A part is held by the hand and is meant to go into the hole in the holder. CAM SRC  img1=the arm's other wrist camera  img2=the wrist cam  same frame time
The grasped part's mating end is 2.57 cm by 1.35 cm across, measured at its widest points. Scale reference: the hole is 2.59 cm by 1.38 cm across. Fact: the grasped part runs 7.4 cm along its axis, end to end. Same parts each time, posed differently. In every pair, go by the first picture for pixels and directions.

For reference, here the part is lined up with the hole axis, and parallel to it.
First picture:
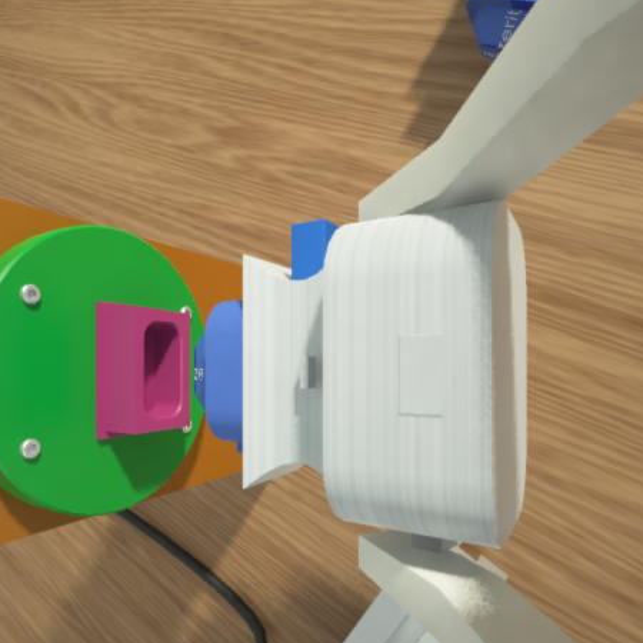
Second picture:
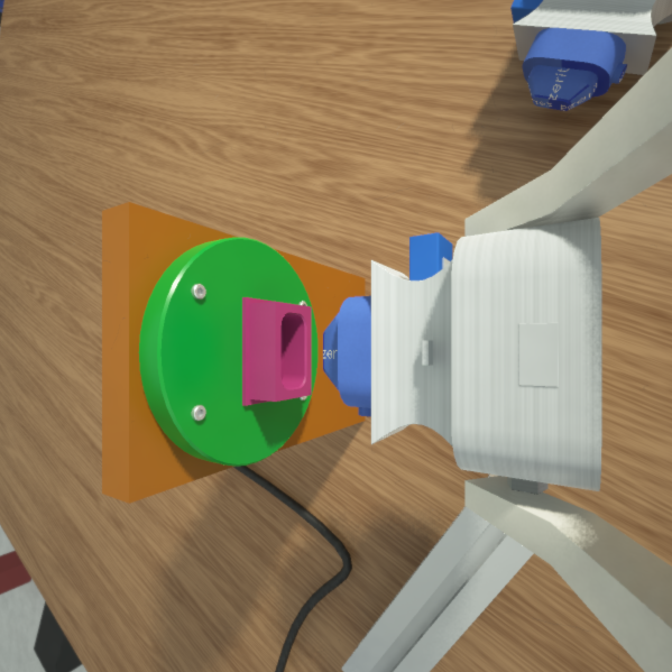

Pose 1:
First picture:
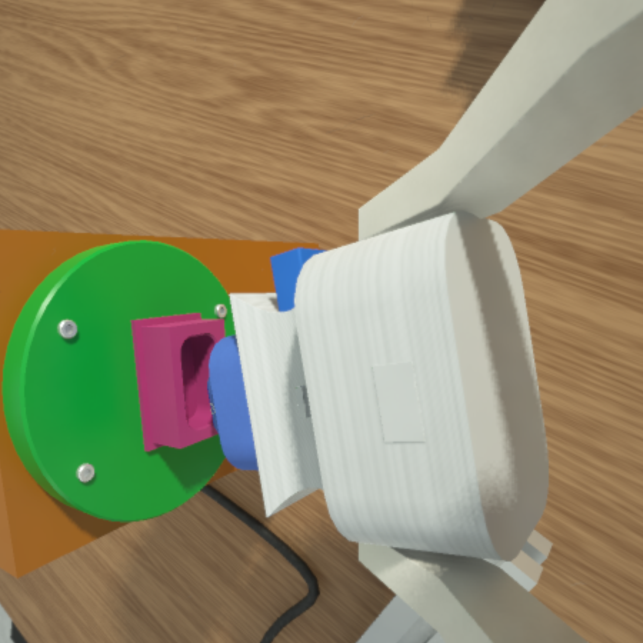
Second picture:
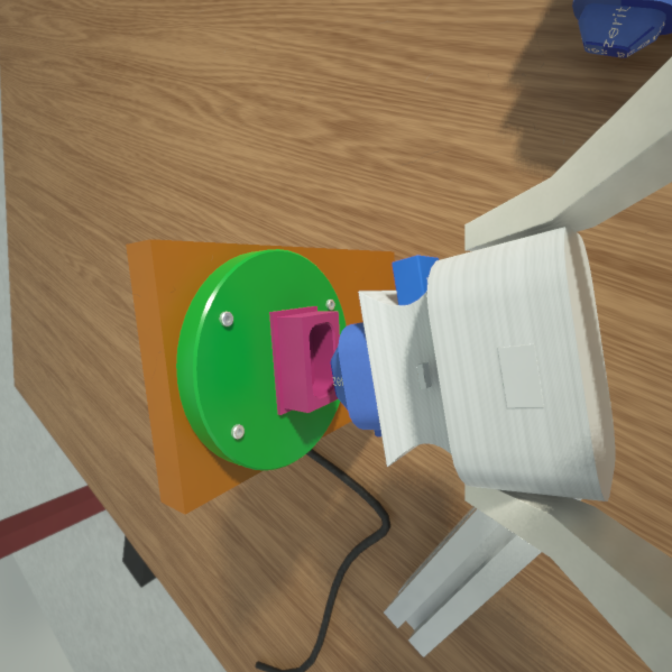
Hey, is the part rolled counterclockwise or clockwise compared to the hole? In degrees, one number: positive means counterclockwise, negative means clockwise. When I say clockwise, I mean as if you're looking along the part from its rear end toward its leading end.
-3
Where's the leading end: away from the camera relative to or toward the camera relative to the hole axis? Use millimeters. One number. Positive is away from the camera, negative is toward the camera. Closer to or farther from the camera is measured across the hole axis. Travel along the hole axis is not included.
-0.3
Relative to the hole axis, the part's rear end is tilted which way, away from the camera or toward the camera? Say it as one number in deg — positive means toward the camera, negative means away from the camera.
4
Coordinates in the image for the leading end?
(220, 403)
